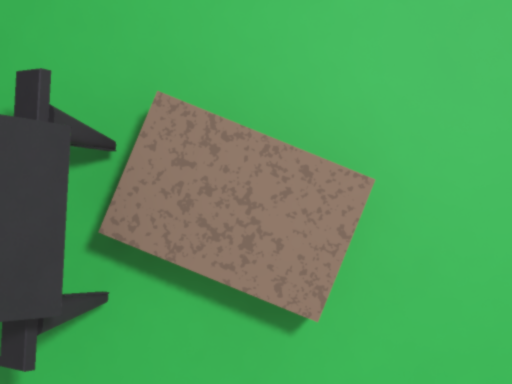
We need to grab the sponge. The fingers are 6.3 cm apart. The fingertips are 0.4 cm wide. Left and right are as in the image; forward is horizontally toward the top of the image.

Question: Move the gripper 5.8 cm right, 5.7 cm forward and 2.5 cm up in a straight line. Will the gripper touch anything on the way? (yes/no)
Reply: yes
